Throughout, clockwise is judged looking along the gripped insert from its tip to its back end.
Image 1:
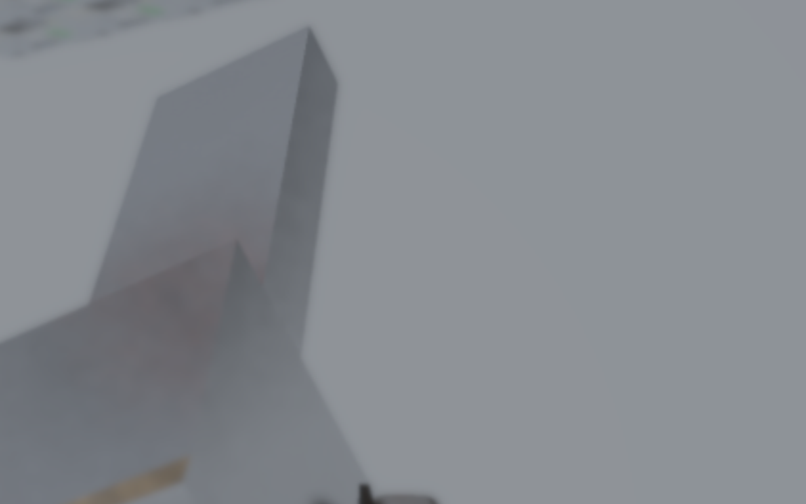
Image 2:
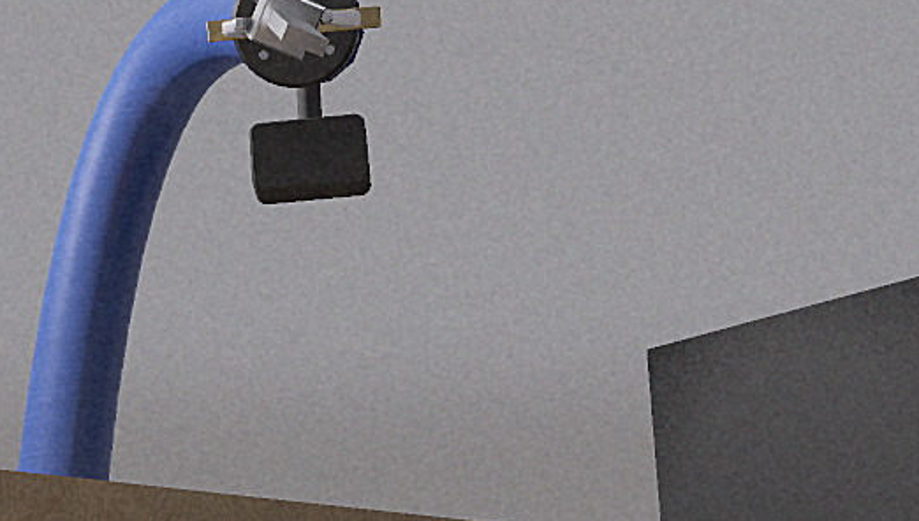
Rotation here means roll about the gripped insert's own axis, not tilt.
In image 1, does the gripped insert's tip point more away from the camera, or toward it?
away
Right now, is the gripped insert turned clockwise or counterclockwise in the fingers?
clockwise
